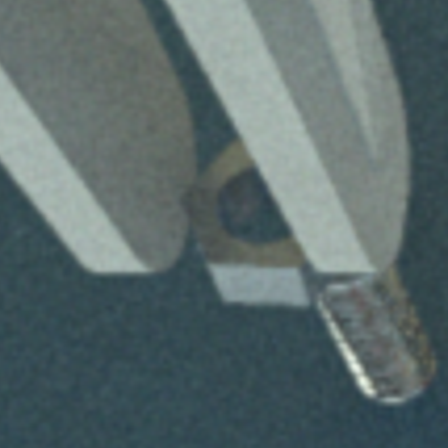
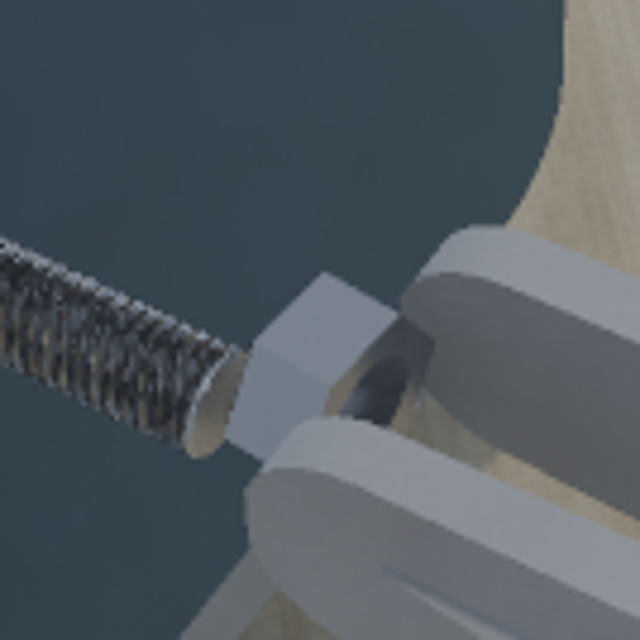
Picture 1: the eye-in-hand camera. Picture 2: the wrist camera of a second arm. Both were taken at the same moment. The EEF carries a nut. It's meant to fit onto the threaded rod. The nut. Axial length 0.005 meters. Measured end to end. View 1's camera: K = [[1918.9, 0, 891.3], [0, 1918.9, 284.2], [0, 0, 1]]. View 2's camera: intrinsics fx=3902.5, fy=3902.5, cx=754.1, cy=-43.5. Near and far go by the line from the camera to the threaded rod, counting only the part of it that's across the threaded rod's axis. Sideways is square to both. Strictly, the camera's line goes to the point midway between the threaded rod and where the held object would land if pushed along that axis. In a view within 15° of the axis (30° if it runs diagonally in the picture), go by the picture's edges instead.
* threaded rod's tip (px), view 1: (341, 251)
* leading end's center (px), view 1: (280, 243)
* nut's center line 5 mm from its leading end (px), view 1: (266, 203)
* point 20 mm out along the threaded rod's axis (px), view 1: (258, 74)
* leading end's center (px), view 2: (289, 364)
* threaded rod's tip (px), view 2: (222, 406)
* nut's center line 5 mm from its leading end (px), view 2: (367, 410)
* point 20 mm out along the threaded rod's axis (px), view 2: (566, 571)
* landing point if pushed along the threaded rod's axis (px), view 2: (263, 352)
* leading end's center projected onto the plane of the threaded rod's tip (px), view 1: (286, 255)

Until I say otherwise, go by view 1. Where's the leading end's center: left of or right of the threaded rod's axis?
left

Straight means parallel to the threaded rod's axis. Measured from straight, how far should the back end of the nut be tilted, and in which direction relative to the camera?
3°, away from the camera

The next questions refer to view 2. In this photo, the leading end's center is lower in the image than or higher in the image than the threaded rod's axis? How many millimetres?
3.3 mm higher

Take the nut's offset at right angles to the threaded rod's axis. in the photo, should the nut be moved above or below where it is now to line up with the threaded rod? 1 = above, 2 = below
2

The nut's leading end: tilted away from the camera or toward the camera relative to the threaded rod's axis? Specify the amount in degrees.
3° away

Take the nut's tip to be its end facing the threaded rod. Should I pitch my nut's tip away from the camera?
No.
